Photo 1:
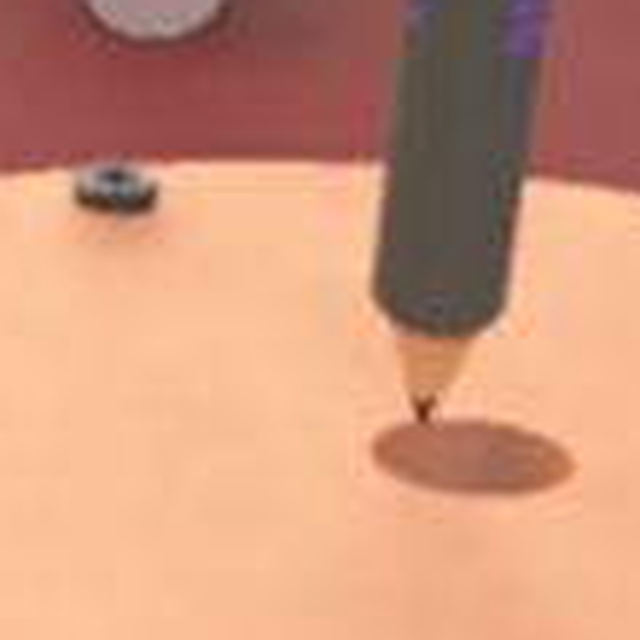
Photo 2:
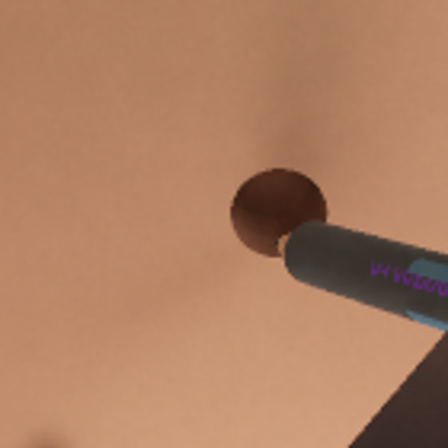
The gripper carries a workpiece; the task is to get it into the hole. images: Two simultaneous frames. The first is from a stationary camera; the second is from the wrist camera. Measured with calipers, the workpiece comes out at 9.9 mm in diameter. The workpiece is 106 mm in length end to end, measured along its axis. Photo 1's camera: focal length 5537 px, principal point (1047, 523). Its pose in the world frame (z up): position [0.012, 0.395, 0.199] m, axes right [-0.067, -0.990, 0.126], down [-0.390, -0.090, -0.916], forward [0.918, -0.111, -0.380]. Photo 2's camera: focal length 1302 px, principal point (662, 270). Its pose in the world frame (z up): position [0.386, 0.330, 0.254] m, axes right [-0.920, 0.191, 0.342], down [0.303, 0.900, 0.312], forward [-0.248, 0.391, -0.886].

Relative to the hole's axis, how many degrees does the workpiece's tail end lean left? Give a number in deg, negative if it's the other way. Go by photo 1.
-2
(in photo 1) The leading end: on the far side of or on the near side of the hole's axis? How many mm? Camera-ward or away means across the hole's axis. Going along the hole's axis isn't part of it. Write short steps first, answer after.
Photo 1: leading end at (422, 418), hole at (472, 457)
Photo 2: leading end at (277, 242), hole at (279, 213)
Let g be the gap along the axis, d the offset away from photo 1's camera, and s the offset to the right in photo 1
s ≈ -3.9 mm
In photo 1 it looks 2.4 mm out along the axis: 0.92 g + 0.38 d = 2.4
In photo 2 it looks -1.5 mm across the axis (right is positive): -1.0 d - 0.03 s = -1.5
Solving: g = 1.9 mm, d = 1.6 mm
Answer: 1.6 mm to the far side
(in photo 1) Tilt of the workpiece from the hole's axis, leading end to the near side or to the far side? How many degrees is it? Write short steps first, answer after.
If it were straight, the workpiece would be seen about 68° from end-on
It's seen about 46° from end-on
Its tail end leans 68 - 46 = 22° to the near side, so its leading end points to the far side
Answer: 22° to the far side
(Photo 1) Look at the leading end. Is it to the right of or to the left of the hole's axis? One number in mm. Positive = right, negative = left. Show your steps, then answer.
Leading end at (422, 418), hole at (472, 457)
Gap along the axis ≈ 2.0 mm
Pushed straight in, it lands at (420, 443)
Its miss has a component of 53.3 px left
Scale that way ≈ 13.79 px/mm
Offset = 53.3 / 13.79 = 3.9 mm
Answer: -3.9
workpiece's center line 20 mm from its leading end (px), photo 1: (449, 216)
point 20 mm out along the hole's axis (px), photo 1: (496, 199)
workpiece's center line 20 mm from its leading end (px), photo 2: (336, 259)
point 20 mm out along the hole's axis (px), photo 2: (290, 250)
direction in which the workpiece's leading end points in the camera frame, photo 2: [-0.66, -0.15, 0.74]
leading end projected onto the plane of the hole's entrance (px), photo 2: (276, 238)
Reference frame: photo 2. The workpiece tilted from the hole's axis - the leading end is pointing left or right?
left
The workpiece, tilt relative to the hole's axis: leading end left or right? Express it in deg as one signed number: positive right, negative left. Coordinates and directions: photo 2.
-22
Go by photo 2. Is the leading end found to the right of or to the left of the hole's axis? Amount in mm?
1.5 mm left
